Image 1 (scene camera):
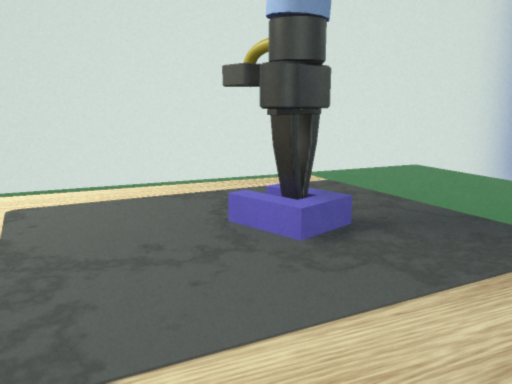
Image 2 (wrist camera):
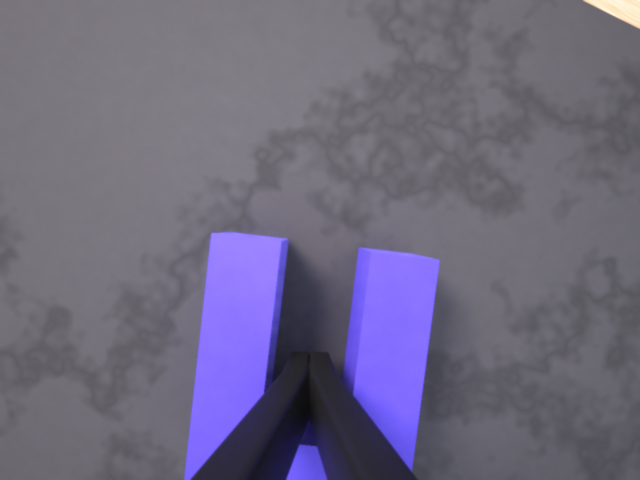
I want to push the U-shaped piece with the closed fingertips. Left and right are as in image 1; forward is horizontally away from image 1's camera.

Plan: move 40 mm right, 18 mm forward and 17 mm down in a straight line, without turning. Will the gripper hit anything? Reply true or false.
true
